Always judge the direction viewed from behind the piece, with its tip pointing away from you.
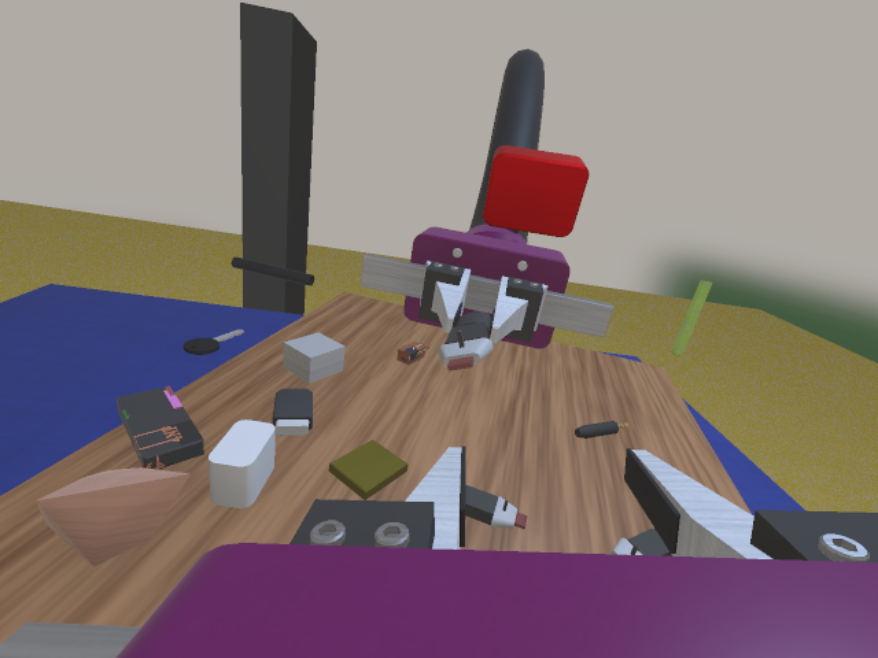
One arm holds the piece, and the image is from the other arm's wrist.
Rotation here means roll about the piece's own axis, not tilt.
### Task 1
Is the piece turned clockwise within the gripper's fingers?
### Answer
yes
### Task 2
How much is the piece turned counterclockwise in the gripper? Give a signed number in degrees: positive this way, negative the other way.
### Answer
-23
